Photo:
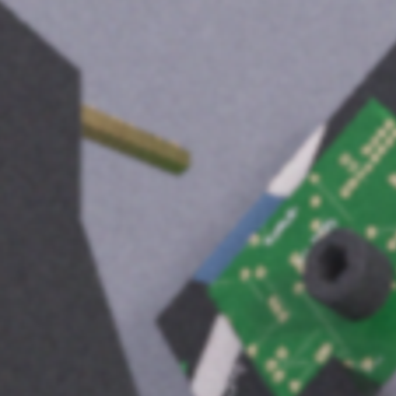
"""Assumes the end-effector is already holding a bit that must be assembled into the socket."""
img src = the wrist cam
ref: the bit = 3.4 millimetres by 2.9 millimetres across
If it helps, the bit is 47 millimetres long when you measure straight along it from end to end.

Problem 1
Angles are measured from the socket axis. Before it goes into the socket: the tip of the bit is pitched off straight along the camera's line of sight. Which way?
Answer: Away from the lens

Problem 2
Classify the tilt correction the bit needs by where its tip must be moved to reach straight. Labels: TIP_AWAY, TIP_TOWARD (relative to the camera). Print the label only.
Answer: TIP_TOWARD

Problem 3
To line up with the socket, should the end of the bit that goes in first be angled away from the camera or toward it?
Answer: toward

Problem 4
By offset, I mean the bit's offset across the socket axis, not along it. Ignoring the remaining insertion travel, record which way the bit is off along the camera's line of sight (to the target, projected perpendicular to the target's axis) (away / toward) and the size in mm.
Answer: Away, 14.5 mm

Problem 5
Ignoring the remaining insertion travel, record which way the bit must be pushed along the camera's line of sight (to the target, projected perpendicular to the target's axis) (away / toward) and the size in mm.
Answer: Toward, 14.5 mm

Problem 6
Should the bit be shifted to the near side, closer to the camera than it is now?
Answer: Yes

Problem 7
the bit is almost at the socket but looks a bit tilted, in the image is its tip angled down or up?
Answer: its tip is angled up.

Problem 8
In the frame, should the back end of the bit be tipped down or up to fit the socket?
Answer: up
